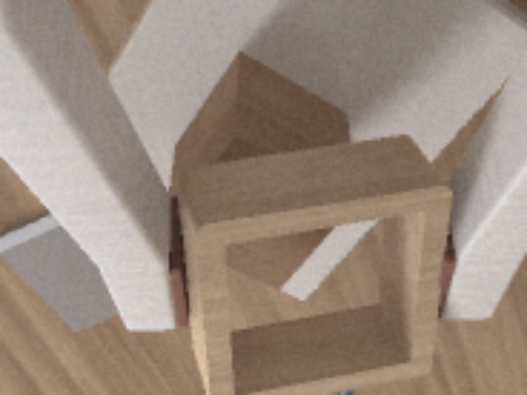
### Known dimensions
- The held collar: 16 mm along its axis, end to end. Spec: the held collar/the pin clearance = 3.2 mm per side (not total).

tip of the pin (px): (258, 218)
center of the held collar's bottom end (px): (297, 250)
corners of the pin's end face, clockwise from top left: (235, 135), (357, 201), (279, 290), (163, 235)
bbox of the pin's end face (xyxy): [163, 135, 357, 290]
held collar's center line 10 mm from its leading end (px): (314, 285)
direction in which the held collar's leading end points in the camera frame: [-0.25, -0.62, 0.74]
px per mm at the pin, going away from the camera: 4.6
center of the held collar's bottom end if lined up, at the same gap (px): (258, 240)
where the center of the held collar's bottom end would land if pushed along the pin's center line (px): (296, 227)
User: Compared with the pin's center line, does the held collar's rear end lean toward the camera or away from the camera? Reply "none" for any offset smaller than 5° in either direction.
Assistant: none
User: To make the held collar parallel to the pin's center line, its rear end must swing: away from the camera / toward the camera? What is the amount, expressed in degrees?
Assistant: 4° away
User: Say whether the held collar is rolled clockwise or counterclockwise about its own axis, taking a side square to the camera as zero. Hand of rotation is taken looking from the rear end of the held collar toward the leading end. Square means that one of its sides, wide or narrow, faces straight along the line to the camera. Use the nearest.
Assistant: clockwise
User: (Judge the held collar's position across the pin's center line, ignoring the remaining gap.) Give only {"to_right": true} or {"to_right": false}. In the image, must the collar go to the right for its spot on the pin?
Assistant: {"to_right": false}
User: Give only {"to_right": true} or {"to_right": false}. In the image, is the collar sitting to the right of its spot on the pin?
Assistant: {"to_right": true}
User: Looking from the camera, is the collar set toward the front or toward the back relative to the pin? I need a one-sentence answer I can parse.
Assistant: It is set toward the back.
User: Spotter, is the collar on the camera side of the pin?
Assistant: No
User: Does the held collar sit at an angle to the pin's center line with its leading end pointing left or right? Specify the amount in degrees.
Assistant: 14° left
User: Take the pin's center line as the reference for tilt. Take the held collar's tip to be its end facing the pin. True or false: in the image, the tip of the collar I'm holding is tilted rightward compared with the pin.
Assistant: False
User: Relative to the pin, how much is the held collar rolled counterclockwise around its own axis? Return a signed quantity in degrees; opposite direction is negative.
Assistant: 34
